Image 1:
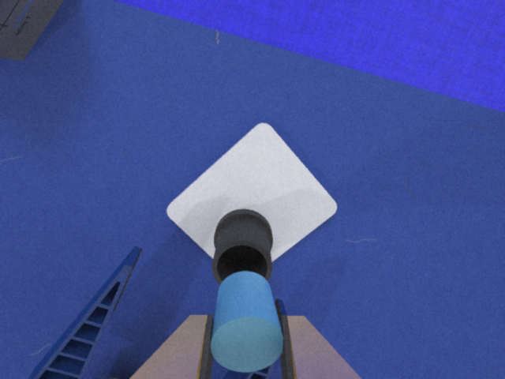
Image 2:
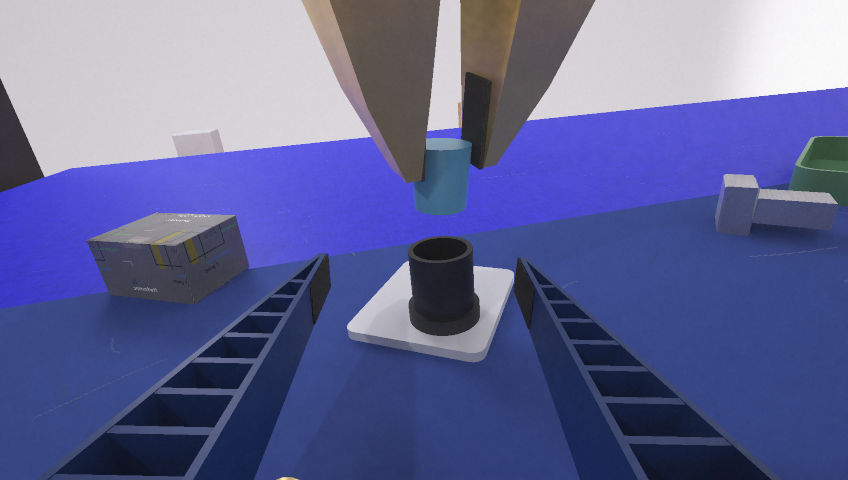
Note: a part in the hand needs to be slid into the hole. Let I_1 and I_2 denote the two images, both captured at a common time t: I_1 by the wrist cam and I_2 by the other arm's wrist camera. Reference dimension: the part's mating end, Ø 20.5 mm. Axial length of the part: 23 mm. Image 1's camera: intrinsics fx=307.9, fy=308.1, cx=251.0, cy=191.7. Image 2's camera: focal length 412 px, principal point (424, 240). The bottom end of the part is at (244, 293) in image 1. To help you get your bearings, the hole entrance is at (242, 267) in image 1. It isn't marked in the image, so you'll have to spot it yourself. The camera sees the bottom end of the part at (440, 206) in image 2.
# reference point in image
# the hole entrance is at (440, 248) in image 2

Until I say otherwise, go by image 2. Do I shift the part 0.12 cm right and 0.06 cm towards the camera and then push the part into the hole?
No. That move goes the wrong way. Swing the part's tail end 4 deg left, pivoting on its leading end. Move the part 0.12 cm left and 0.06 cm towards the camera. Then push it straight in.
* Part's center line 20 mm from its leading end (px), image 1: (247, 337)
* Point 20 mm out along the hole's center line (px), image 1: (240, 298)
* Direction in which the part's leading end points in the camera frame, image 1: [-0.06, -0.36, 0.93]
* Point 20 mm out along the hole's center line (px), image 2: (436, 199)
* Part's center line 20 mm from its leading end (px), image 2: (440, 152)
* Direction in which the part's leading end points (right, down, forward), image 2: [0.01, 0.91, 0.41]
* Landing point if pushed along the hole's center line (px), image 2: (443, 247)
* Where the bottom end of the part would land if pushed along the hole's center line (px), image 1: (245, 267)
